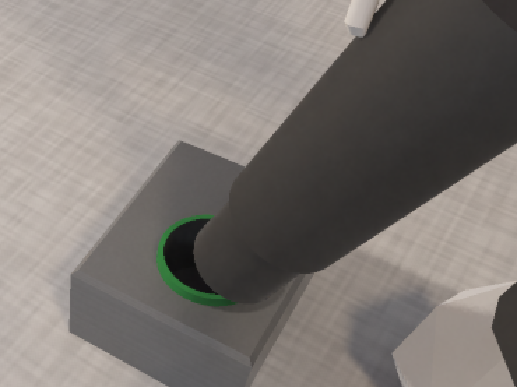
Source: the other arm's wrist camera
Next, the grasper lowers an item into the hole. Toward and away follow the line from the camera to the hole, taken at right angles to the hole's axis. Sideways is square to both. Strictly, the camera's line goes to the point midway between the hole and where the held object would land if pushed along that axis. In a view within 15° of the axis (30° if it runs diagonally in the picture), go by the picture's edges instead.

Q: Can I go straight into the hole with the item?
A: Not yet. Swing the item's top 20 deg left and 2 deg away from the camera, pivoting on its leading end. Shift the item 5 mm left and 8 mm away from the camera. Then push it straight in.
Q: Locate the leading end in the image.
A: (234, 262)
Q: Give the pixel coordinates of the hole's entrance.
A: (212, 255)
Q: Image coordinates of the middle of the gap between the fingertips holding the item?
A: (481, 56)
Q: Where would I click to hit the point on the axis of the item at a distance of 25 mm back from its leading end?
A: (299, 205)
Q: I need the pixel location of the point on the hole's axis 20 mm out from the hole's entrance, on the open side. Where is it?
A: (226, 199)
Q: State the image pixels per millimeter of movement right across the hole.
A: 4.3
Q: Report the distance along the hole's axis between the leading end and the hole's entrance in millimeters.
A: 8 mm
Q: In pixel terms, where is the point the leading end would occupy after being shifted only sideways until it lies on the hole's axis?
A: (218, 232)
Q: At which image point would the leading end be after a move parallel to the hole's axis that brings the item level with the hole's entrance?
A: (228, 284)
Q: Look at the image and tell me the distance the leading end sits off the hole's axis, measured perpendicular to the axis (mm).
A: 9
